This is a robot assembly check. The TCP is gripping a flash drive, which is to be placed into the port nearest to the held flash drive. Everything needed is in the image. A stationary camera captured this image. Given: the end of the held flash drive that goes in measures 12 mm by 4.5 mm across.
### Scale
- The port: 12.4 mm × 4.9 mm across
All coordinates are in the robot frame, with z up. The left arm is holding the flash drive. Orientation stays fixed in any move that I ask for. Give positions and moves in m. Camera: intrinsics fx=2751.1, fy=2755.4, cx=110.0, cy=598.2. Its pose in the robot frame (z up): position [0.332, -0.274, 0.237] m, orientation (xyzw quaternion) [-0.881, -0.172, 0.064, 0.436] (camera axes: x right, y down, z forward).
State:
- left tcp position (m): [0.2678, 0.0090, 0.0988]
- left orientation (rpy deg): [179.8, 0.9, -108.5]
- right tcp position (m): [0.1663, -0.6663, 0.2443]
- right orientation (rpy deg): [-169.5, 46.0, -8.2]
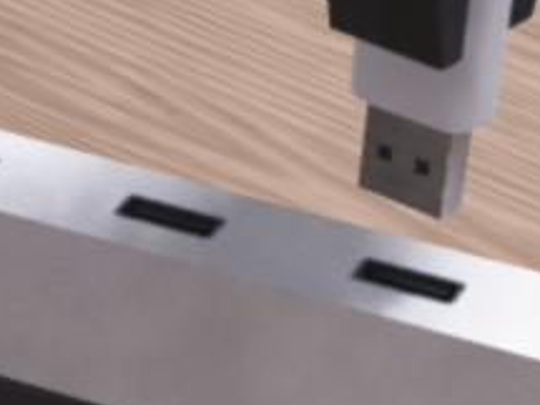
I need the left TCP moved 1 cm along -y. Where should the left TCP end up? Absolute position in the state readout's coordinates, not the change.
[0.2678, -0.0010, 0.0988]
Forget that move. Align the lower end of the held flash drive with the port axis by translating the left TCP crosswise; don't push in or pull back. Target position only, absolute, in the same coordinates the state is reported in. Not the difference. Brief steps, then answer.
Now at [0.2678, 0.0090, 0.0988]
Move by [0.0014, -0.0013, 0.0000]
x: 0.2678 + 0.0014 = 0.2692
y: 0.0090 - 0.0013 = 0.0077
z: 0.0988 + 0.0000 = 0.0988
Answer: [0.2692, 0.0077, 0.0988]
